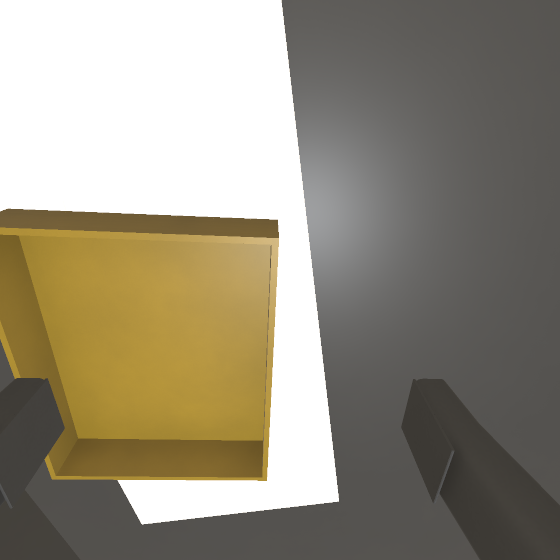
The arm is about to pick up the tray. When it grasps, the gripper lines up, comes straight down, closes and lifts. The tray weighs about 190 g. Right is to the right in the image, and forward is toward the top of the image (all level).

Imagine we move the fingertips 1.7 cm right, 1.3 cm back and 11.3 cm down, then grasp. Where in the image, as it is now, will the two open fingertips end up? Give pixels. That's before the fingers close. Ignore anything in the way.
(191, 280) and (365, 282)

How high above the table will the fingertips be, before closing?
2.5 cm

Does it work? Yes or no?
Yes

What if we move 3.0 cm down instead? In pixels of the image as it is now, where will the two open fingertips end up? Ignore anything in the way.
(100, 344) and (379, 346)

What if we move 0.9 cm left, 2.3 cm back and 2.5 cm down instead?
(85, 399) and (353, 399)

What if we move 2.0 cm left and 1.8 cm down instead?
(27, 367) and (334, 368)

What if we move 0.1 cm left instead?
(52, 404) and (402, 403)

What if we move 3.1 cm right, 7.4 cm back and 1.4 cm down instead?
(194, 503) and (437, 501)

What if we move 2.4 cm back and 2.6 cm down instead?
(109, 400) and (375, 400)

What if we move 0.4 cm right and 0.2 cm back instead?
(72, 407) and (418, 407)
